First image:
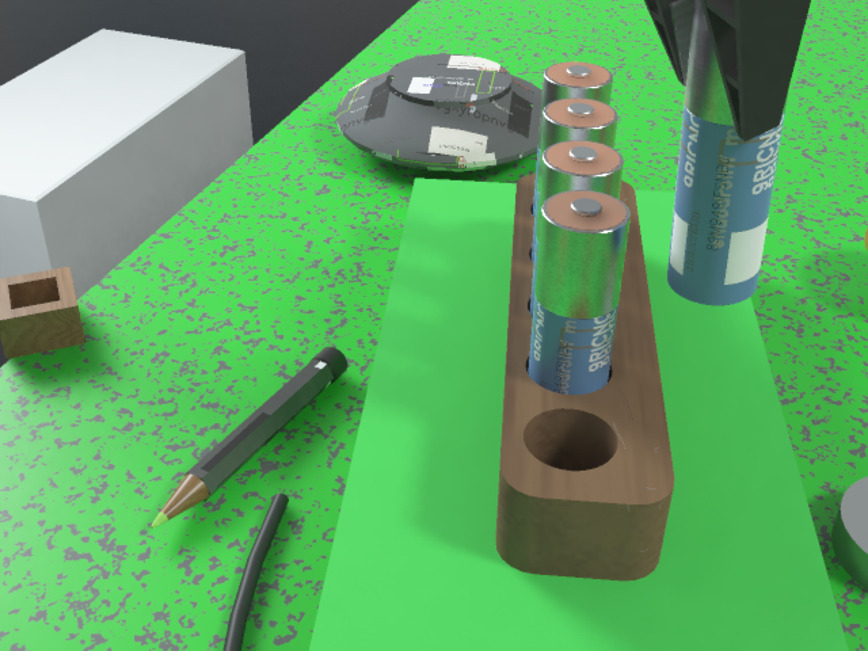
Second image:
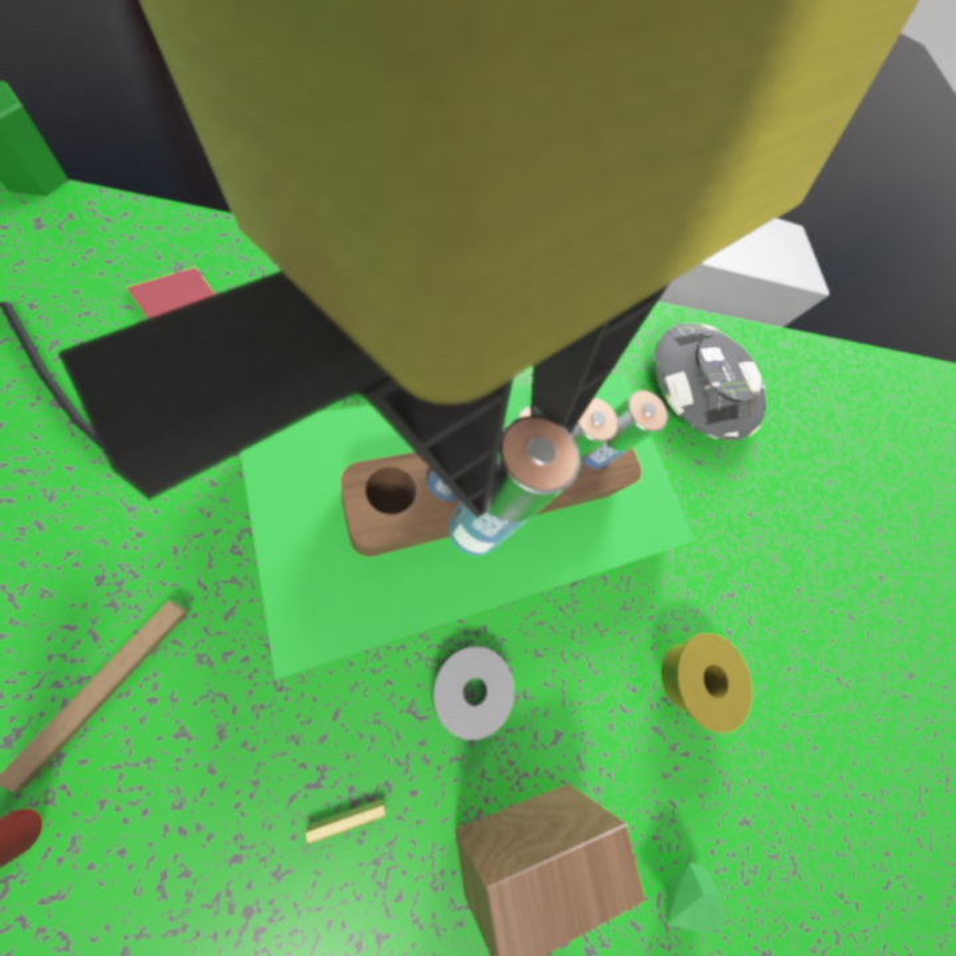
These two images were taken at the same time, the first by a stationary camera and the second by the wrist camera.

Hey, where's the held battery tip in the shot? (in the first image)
x=711, y=281

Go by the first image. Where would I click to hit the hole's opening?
x=570, y=438

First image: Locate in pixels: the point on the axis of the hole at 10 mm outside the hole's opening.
x=574, y=406

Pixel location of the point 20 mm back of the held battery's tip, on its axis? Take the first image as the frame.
x=721, y=208

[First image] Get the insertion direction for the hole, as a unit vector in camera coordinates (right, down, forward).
[-0.01, 0.82, 0.58]

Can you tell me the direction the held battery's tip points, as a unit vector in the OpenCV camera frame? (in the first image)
[0.05, 0.80, 0.60]

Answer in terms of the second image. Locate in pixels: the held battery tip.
x=475, y=528

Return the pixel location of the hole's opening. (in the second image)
x=391, y=490

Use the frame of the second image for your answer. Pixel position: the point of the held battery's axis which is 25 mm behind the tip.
x=492, y=509

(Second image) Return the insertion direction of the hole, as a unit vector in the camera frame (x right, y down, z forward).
[-0.30, 0.34, 0.89]

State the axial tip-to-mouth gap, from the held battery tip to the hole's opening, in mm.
32.9

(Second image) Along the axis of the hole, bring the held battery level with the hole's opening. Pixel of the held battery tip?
x=455, y=544

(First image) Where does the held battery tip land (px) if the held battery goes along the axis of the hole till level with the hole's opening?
x=690, y=389

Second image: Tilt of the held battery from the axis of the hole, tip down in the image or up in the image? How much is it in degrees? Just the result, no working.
3° down

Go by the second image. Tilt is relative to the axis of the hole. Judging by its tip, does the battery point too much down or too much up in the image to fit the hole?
down

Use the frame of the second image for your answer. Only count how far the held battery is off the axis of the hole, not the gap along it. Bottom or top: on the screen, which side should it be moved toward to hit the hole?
top

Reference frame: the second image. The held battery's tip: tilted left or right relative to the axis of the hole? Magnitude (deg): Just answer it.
3° right

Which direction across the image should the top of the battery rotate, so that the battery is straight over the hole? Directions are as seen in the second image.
Right

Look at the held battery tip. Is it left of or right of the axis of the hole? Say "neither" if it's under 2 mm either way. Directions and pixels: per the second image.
right

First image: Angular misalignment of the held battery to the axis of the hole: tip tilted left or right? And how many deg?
3° right

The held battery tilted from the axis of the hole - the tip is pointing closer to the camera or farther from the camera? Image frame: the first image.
farther
